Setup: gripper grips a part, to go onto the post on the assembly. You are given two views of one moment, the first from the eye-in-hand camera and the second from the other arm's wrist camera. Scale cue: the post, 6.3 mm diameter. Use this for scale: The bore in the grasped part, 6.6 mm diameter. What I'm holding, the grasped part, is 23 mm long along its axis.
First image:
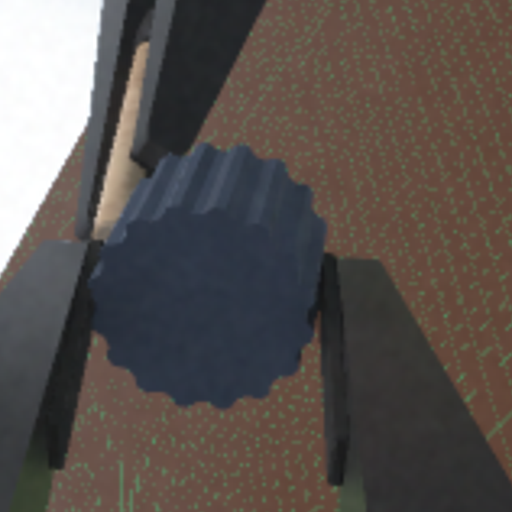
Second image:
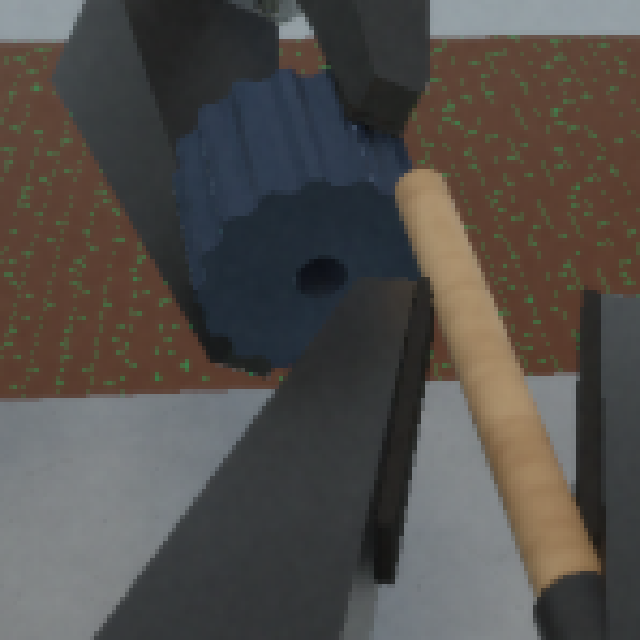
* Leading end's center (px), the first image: (225, 238)
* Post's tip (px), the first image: (112, 239)
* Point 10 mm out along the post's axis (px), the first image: (104, 274)
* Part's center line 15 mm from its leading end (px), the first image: (209, 283)
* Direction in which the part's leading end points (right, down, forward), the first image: [0.13, -0.42, 0.90]
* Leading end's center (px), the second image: (321, 277)
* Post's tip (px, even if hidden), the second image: (419, 189)
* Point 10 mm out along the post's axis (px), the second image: (405, 150)
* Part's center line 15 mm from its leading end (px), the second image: (300, 203)
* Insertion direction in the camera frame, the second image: [0.24, 0.53, -0.82]
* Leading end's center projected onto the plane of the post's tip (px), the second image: (325, 296)
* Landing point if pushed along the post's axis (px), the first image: (226, 224)

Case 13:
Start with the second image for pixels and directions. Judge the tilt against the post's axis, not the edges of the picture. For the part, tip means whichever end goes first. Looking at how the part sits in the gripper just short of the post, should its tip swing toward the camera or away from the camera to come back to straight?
Its tip should swing 9° toward the camera.

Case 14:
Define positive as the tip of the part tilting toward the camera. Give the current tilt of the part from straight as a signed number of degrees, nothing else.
-9

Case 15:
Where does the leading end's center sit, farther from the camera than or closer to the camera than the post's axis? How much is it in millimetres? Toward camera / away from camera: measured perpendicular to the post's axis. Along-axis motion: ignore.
11 mm farther

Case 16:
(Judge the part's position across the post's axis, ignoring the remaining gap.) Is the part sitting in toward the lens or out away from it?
out

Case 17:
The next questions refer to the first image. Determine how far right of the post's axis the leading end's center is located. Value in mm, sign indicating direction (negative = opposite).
+17

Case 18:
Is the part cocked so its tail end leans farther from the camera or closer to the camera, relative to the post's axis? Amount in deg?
6 degrees closer
